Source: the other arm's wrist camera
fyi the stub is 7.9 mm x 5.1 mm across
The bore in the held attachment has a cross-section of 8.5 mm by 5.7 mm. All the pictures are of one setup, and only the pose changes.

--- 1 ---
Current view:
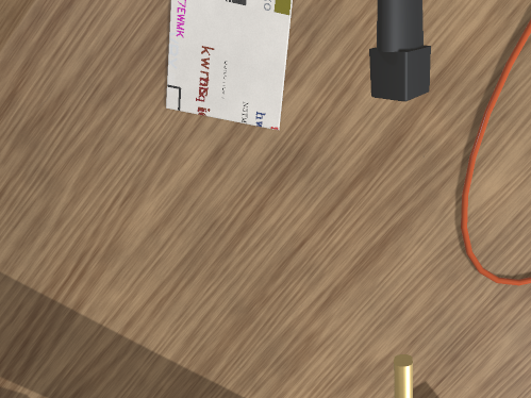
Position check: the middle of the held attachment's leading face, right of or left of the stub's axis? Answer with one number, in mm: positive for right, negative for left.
0.1

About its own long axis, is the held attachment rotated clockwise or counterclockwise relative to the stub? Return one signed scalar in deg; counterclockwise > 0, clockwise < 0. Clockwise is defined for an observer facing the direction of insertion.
-29

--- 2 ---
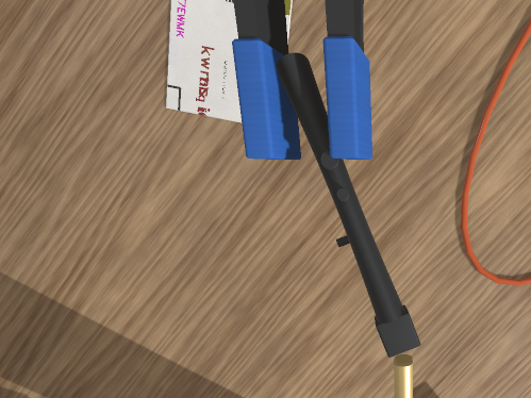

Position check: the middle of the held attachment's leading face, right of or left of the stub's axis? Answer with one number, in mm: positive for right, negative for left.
0.0

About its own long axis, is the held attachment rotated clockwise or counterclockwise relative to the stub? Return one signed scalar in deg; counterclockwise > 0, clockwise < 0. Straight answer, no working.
6

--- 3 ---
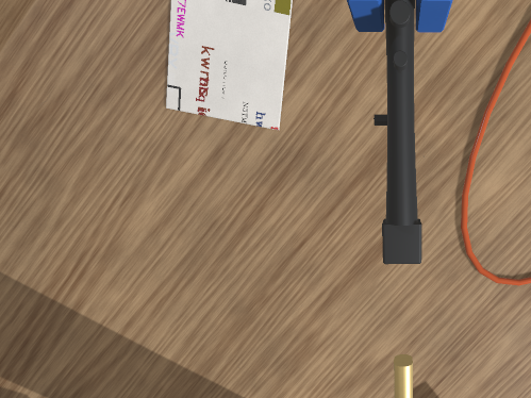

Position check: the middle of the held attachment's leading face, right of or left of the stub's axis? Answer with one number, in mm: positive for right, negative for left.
0.0

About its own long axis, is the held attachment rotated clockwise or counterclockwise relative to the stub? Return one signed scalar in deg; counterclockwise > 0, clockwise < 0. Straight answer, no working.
0

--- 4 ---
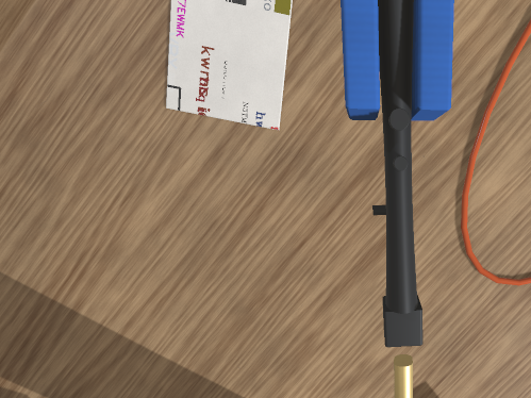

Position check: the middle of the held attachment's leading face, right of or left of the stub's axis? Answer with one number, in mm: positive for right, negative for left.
-0.1

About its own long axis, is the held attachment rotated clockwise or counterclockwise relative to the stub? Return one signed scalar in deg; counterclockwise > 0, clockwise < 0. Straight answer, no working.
4

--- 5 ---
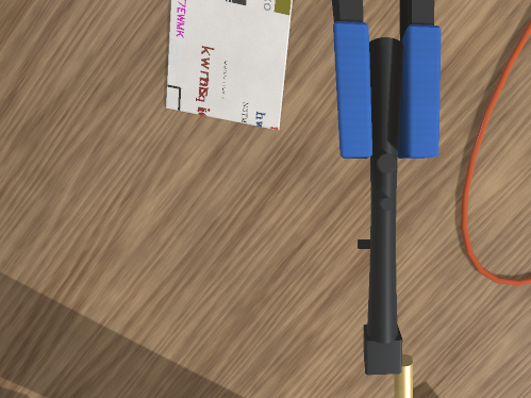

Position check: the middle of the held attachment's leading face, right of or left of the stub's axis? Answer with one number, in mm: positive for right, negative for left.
-5.7

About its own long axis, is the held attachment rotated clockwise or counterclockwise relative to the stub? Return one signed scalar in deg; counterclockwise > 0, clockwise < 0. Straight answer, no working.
7

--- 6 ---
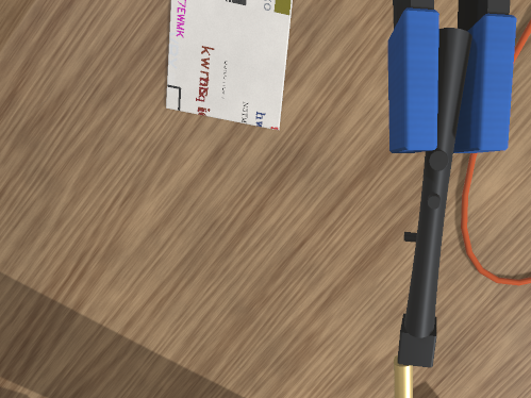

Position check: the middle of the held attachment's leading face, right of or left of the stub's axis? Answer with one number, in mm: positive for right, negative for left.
3.4

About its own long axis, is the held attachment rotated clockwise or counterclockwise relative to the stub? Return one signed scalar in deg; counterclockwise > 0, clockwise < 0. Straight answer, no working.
-4

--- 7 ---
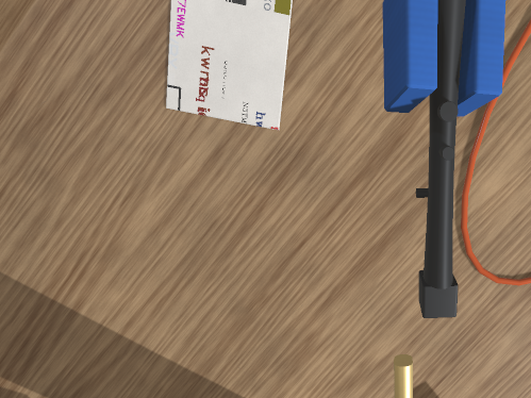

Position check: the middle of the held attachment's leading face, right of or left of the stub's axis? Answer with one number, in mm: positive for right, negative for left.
9.2

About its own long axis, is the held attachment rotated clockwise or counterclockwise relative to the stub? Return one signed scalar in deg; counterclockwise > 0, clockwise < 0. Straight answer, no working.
3

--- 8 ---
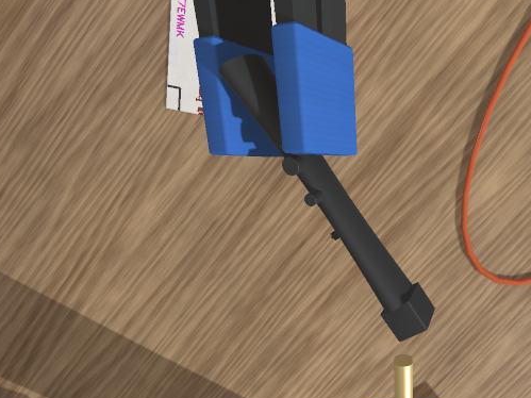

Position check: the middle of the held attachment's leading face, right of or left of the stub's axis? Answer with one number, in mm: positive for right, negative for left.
4.0

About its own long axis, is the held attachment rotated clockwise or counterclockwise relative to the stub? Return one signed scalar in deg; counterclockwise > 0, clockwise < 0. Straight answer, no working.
-17
